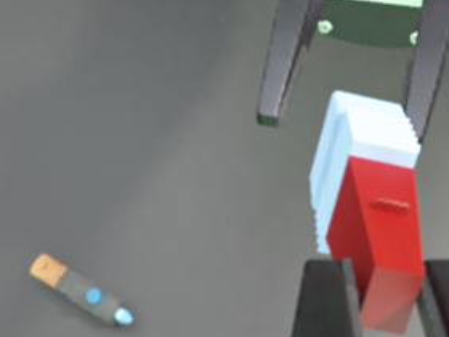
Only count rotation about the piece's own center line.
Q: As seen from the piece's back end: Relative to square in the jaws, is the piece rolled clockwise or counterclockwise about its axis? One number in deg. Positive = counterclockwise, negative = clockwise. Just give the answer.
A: -13
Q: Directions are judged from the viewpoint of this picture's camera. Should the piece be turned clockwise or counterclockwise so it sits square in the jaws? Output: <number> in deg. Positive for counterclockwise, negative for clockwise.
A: 13
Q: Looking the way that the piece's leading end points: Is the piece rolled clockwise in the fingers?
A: Yes
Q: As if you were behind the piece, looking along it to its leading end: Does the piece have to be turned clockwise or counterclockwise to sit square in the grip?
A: Counterclockwise
